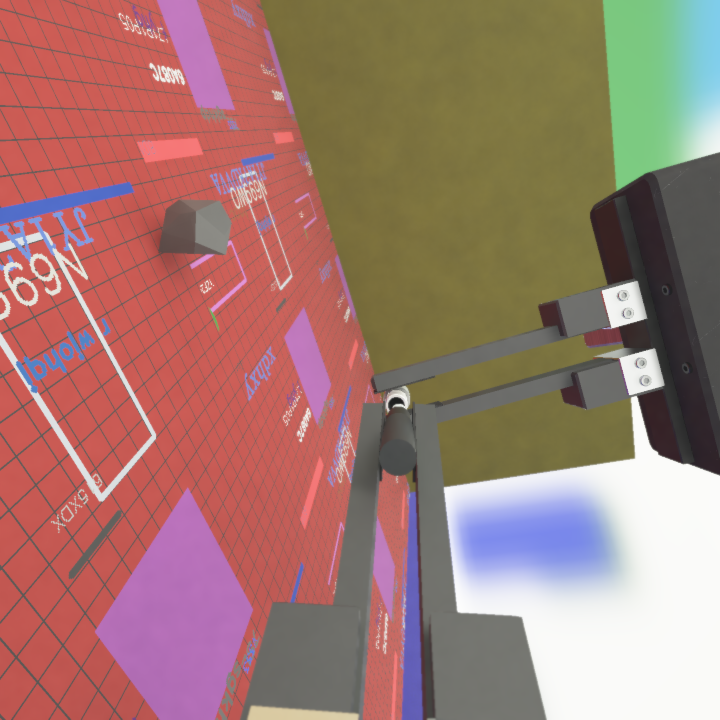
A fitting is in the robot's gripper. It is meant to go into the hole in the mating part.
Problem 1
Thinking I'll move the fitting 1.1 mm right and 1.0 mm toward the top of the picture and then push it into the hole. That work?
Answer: Not yet. That move goes the wrong way. Move the fitting 1.1 mm left and 1.0 mm toward the top of the picture. Then push it straight in.
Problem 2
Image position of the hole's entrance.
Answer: [396, 405]
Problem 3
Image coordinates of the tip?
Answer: [398, 411]
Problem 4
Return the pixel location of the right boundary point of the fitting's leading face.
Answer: [406, 411]
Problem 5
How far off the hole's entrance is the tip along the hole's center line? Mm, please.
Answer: Can't tell exactly from nearly end-on: about 0 to 17 mm. A look from the side would settle it.
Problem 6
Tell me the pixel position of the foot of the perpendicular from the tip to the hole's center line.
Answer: [396, 408]
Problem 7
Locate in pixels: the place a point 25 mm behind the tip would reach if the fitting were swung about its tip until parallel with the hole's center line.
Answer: [398, 421]
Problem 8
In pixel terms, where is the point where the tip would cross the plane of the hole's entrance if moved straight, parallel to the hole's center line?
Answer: [398, 407]
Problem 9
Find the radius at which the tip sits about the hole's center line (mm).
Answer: 1.5
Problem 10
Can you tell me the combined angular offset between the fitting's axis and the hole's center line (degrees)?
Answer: 0
